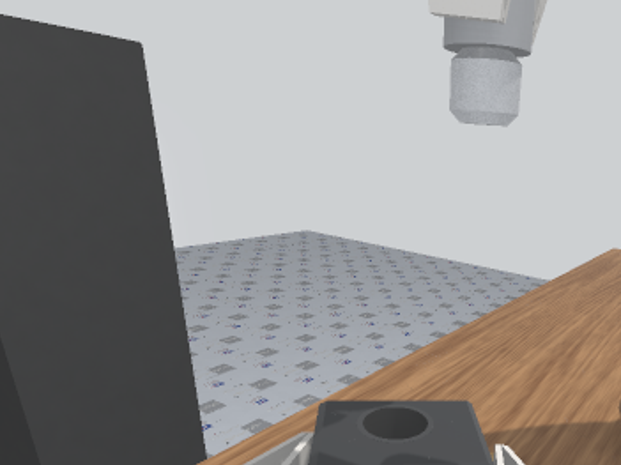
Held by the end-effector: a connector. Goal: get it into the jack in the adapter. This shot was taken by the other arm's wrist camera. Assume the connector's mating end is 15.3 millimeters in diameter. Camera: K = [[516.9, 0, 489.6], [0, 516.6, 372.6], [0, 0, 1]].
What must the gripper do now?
Tilt the connector's tail end 2 degrees right, pivoting on its tip. Move the connector 16.2 mm left and 13.5 mm toward the camera. Then slide it straight in.

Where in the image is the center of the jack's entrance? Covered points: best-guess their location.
(395, 422)

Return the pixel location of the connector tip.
(483, 124)

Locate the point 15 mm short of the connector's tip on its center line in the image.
(487, 45)

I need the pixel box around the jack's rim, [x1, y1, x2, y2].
[363, 407, 427, 439]

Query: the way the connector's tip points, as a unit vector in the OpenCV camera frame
[-0.06, 0.91, 0.41]

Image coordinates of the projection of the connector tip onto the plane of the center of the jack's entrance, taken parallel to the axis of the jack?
(459, 401)

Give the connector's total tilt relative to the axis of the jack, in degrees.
2 degrees
